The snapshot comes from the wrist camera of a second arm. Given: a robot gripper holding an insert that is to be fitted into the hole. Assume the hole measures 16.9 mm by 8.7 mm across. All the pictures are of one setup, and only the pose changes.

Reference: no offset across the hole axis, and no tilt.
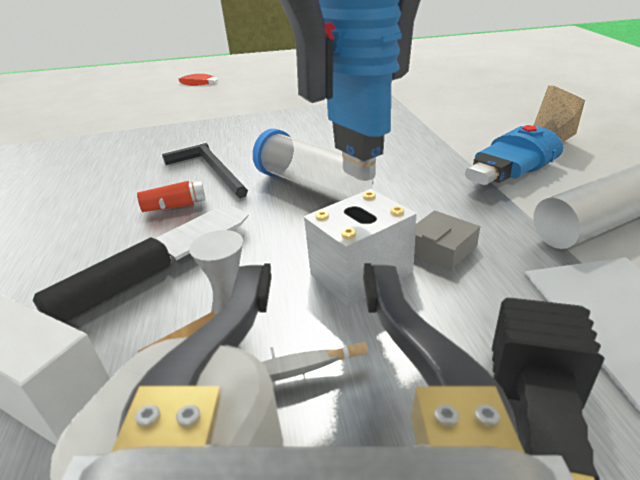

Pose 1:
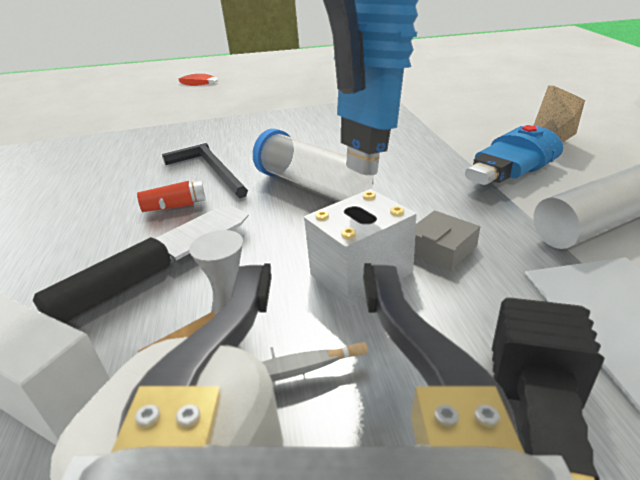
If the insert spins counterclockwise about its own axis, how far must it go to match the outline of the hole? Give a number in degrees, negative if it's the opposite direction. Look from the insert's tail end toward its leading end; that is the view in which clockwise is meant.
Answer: 0

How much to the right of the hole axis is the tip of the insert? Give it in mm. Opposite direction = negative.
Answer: 1

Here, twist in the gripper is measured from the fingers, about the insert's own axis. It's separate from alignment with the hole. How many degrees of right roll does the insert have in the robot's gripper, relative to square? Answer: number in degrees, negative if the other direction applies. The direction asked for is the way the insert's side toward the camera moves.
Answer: -26

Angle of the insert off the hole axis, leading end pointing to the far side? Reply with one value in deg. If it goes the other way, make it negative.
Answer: -7
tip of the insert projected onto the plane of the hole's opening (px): [362, 207]

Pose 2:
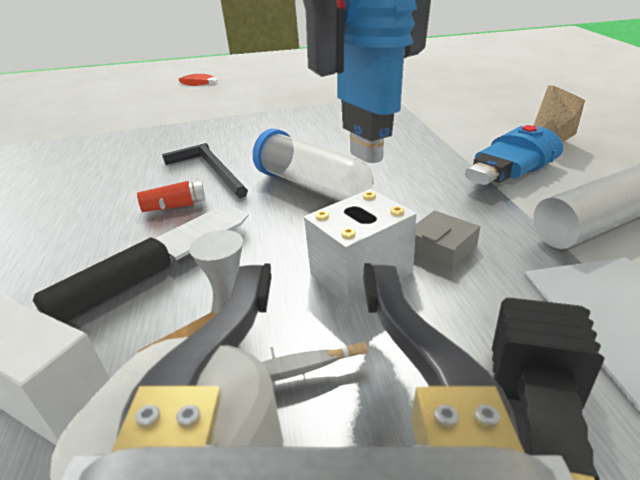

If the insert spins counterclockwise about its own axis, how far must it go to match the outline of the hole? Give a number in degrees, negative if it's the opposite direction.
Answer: 4

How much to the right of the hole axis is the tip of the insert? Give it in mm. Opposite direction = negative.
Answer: 3

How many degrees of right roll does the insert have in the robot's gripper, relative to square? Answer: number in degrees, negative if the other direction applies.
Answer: 0

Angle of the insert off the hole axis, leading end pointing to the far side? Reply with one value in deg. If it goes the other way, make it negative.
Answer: -1
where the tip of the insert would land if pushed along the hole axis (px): [366, 217]

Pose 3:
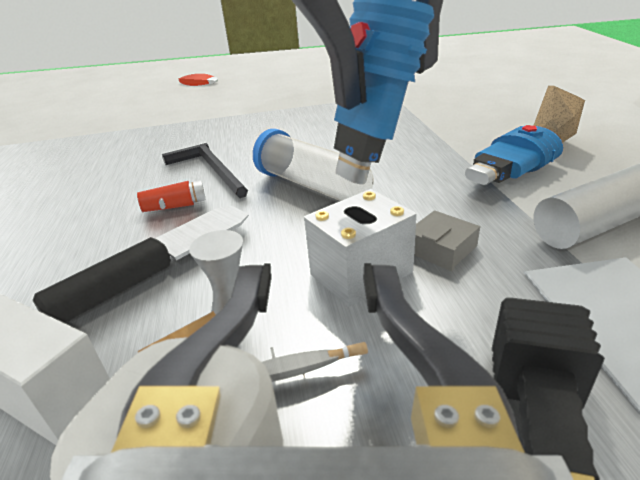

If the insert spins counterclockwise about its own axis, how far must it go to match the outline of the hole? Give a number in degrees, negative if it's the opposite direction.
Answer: 0

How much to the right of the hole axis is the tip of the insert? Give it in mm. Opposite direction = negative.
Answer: -4

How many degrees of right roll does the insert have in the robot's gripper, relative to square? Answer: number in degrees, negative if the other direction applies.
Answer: 0

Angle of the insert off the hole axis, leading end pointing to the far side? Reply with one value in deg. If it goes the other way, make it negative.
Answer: -12
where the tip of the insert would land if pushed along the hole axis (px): [351, 210]

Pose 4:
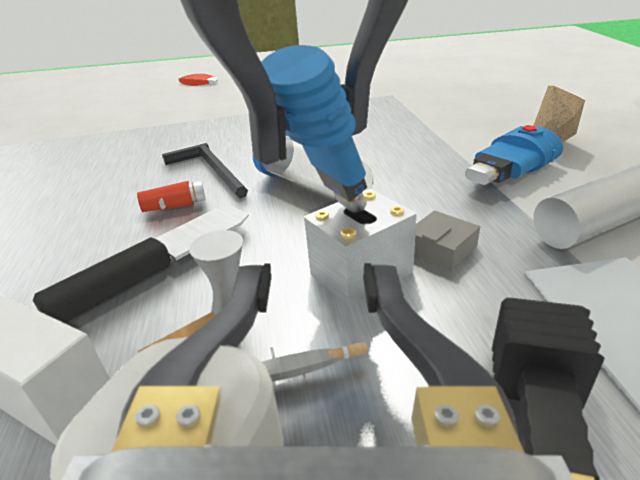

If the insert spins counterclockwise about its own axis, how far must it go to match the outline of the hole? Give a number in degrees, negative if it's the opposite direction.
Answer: 1

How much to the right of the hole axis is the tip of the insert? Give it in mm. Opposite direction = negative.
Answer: -3

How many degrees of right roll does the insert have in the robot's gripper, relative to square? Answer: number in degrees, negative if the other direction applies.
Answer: -1

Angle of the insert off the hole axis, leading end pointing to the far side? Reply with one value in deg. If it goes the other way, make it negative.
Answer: 14
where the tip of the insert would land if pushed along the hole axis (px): [352, 210]
